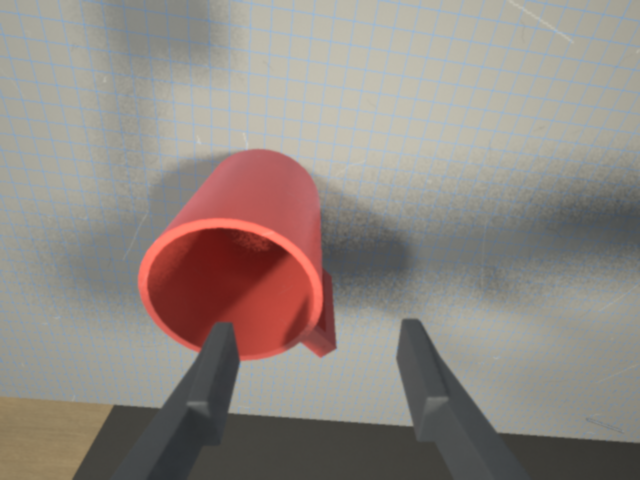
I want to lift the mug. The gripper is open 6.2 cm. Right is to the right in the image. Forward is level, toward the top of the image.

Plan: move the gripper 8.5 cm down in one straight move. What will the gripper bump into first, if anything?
Nothing

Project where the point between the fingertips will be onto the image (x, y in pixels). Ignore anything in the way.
(316, 233)
